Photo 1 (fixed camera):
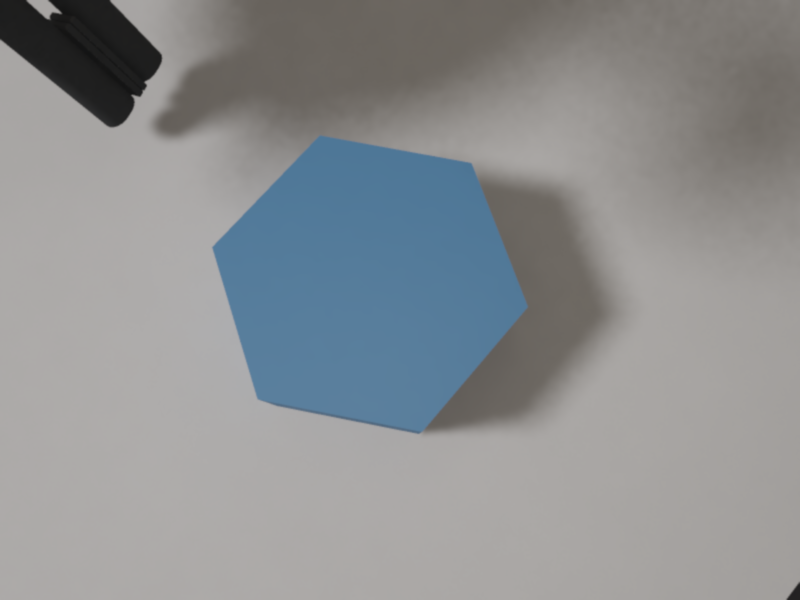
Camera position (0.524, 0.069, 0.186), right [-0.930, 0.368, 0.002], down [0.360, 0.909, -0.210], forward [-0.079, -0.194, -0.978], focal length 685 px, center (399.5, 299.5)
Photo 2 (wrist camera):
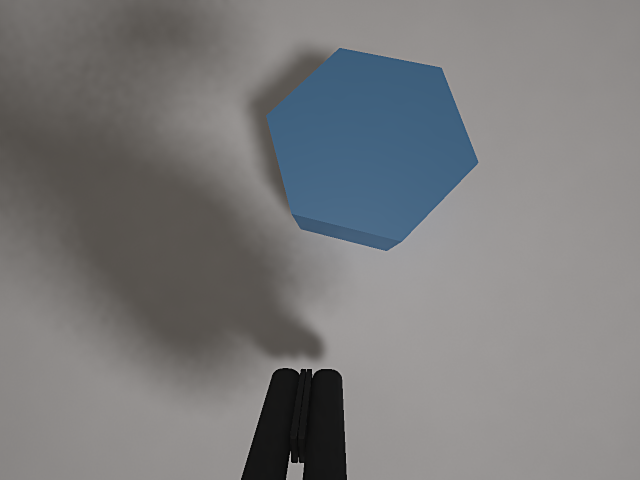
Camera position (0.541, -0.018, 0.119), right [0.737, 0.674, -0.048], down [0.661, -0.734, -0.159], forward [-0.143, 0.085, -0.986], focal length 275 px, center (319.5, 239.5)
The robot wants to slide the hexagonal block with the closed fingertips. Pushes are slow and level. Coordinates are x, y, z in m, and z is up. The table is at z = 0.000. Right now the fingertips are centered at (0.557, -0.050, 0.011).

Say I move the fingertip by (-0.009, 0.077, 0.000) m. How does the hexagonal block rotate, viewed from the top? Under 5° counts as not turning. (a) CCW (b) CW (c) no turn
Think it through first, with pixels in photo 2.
The push goes from (306, 378) to (423, 211).
In photo 2, it goes mostly up.
The center of mass is at (364, 155).
The push's line passes right of the center of mass.
Pushing up, right of the center of mass, turns it counterclockwise.
Answer: a
